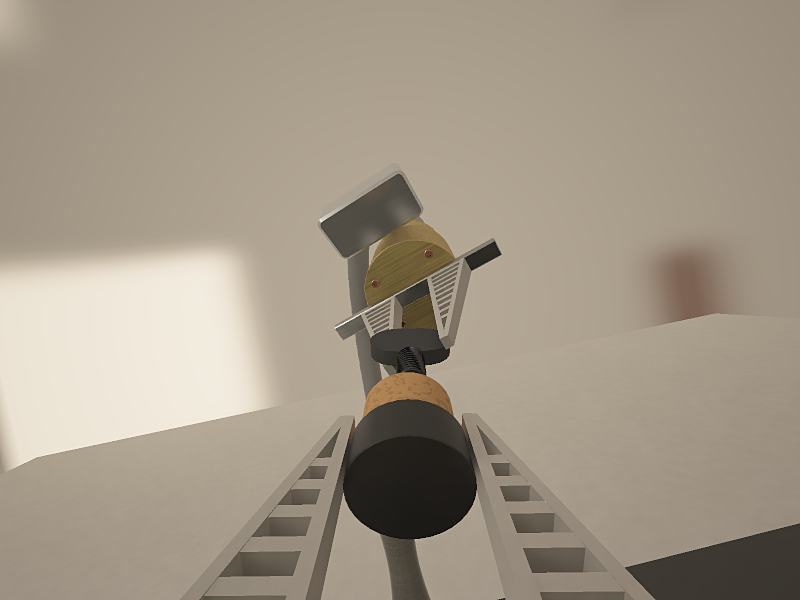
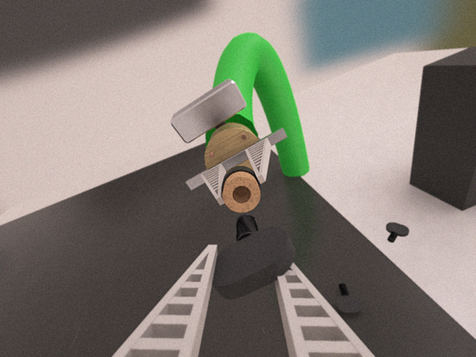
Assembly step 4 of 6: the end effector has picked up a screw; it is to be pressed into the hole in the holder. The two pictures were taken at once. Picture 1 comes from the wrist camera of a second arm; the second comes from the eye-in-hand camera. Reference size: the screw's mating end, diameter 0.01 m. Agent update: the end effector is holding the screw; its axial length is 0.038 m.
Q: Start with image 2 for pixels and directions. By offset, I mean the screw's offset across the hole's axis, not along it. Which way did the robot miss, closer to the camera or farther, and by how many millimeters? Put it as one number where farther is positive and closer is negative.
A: +6 mm

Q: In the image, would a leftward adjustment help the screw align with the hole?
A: Yes
